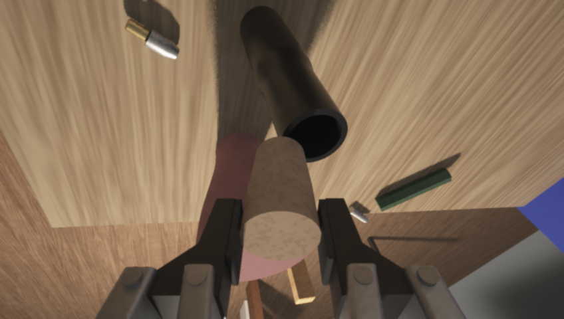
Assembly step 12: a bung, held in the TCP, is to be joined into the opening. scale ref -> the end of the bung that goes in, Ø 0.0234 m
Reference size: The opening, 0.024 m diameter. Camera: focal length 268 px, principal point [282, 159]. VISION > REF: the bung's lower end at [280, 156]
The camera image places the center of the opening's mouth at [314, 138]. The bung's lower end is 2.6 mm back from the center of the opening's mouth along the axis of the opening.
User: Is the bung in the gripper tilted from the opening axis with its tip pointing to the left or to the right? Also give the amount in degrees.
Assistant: 10 deg right
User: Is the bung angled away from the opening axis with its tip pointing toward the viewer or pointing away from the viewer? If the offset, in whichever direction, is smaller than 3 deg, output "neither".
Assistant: away
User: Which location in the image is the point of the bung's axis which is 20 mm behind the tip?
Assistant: [280, 190]
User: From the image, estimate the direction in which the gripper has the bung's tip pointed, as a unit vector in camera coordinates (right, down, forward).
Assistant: [-0.01, -0.62, 0.78]
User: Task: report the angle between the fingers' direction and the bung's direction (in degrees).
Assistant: 0
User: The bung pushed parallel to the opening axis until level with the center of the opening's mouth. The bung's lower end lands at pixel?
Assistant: [278, 152]
